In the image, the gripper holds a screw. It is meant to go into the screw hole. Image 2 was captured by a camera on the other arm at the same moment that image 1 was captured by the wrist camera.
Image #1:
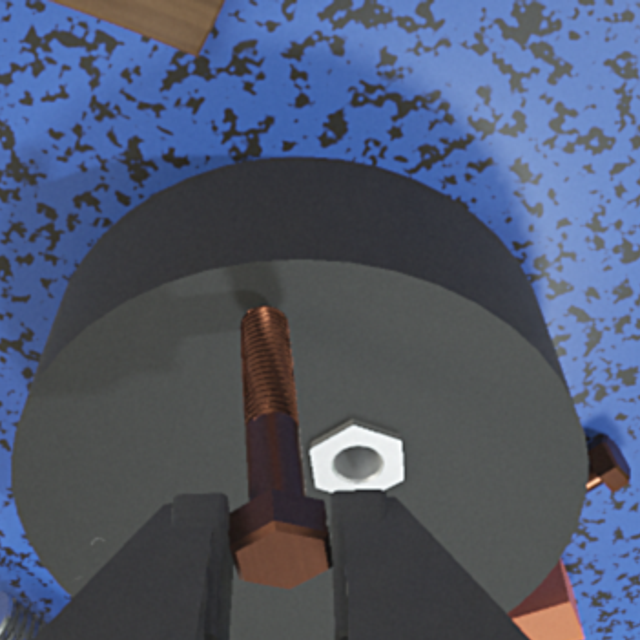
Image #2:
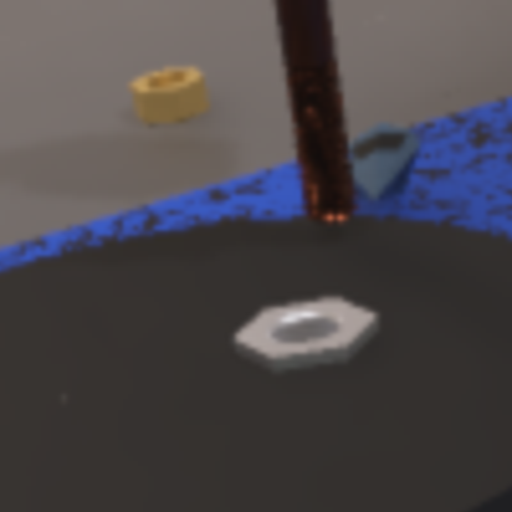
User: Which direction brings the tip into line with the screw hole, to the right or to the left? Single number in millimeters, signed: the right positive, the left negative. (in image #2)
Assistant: -6.2
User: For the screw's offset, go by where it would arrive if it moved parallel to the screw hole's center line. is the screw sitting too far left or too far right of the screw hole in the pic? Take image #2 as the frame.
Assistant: too far right
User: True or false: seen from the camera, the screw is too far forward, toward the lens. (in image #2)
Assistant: False
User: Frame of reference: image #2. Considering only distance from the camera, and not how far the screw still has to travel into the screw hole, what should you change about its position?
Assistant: Move it closer to the camera
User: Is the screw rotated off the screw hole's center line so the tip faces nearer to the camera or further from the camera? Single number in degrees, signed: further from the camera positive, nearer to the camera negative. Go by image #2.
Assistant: +6
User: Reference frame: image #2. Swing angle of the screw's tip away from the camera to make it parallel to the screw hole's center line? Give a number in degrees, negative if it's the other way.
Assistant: -6
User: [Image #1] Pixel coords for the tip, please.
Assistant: (264, 324)
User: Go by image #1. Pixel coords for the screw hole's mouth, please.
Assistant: (357, 464)
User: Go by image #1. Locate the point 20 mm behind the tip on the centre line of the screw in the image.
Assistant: (270, 409)
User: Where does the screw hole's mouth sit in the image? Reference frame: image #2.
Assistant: (305, 327)
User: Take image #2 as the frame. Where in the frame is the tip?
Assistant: (331, 211)
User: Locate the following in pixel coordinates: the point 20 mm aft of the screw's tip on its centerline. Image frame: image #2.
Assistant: (313, 86)
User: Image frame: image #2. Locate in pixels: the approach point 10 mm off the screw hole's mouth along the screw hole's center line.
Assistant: (293, 256)
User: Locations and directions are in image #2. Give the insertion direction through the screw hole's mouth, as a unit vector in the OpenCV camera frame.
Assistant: [0.17, 0.96, 0.21]
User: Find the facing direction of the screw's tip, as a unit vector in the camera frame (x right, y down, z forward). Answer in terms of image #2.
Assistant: [0.16, 0.94, 0.31]
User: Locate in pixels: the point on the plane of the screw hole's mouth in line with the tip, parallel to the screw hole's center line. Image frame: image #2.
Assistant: (333, 226)
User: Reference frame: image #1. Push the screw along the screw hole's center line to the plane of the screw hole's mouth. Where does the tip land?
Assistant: (264, 316)
